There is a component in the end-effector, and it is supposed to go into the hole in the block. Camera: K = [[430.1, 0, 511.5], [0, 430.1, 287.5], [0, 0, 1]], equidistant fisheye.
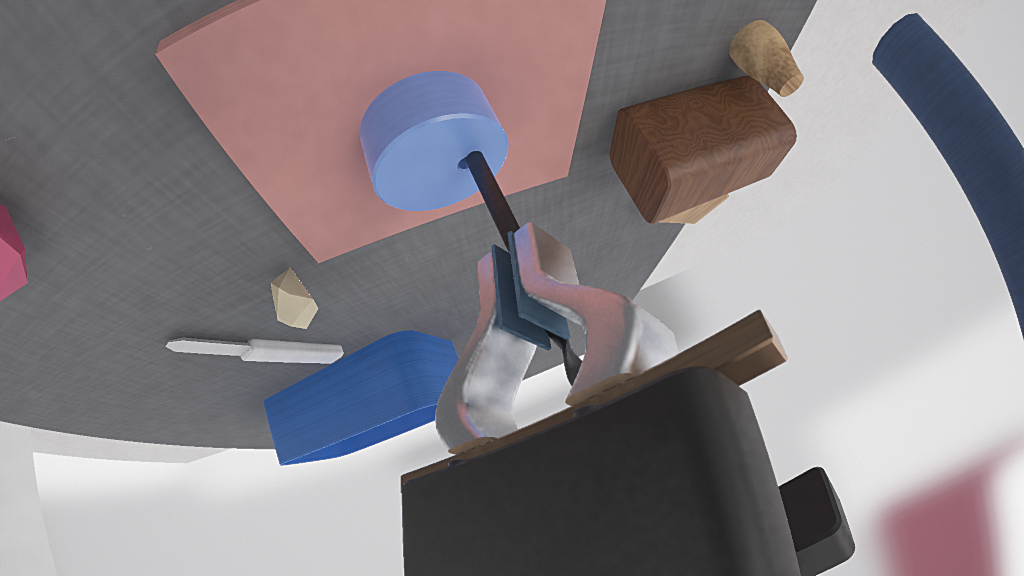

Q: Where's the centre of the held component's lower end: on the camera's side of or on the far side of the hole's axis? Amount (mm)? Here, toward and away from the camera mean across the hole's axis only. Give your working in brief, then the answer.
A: Leading end at [473, 156], hole at [468, 163]
Gap along the axis ≈ 0.7 mm
Pushed straight in, it lands at [472, 154]
Its miss has a component of 6.0 px towards the camera
Scale that way ≈ 1.8 px/mm
Offset = 6.0 / 1.8 = 3.3 mm
Answer: 3.3 mm to the camera's side
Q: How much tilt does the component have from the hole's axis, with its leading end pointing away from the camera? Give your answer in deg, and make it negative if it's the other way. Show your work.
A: Leading end at [473, 156]
50 mm back along its center line: [536, 286]
If it were straight, that would be at [535, 290]
The difference has a component of 2.8 px towards the camera
At about 1.11 px/mm, that's 2.8 / 1.11 = 2.5 mm
Its back end leans asin(2.5 / 50) = 3° that way, so its leading end points away from the camera
Answer: 3
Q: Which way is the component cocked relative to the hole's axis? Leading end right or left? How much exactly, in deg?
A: 1° left
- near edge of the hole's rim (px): [465, 158]
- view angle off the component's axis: 50°
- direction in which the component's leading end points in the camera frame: [-0.38, -0.85, 0.37]
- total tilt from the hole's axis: 3°
